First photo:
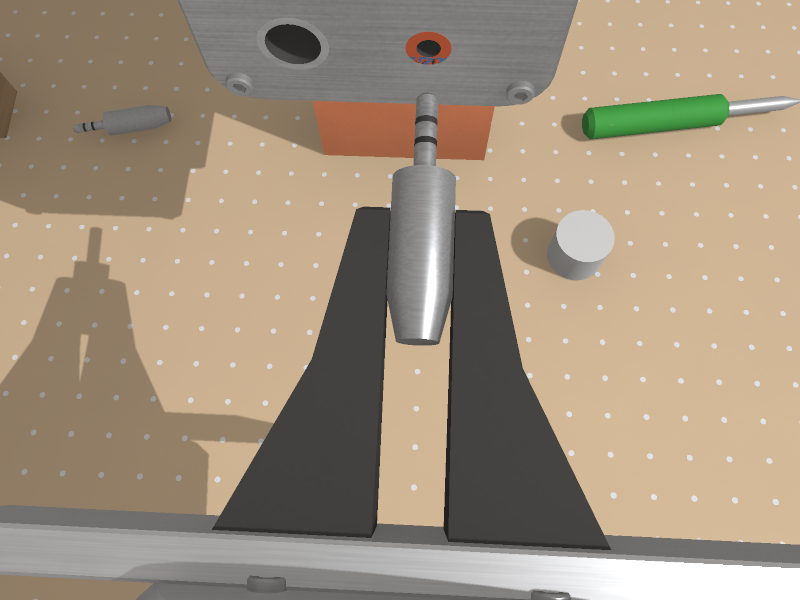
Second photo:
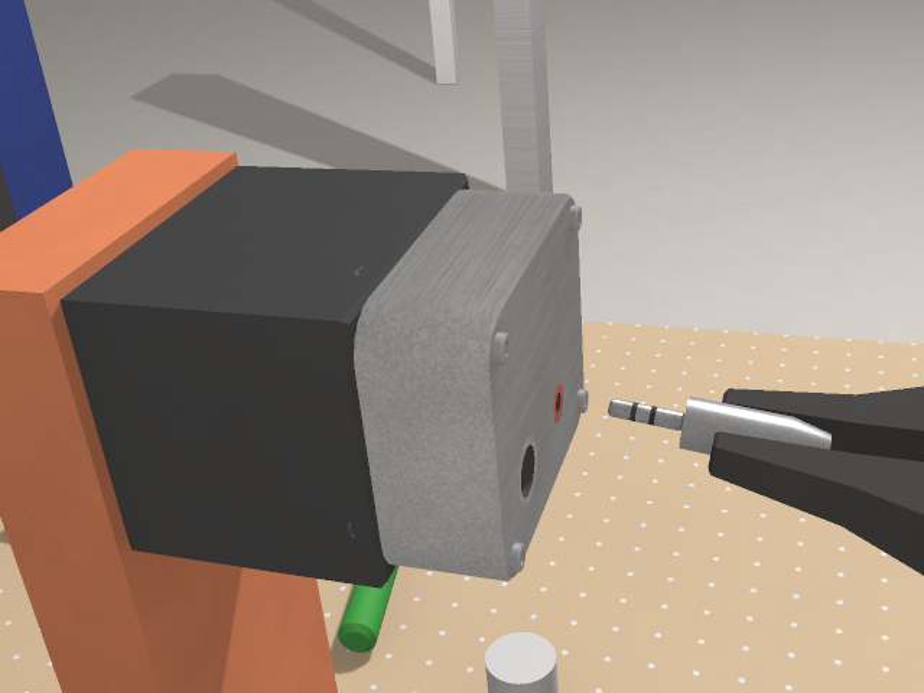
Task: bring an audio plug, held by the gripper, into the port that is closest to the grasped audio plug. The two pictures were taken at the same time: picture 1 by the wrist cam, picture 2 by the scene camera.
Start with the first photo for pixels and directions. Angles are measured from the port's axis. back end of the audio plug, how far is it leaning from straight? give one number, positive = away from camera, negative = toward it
+7.5°
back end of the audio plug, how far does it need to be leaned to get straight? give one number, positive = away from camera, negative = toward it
-7.5°
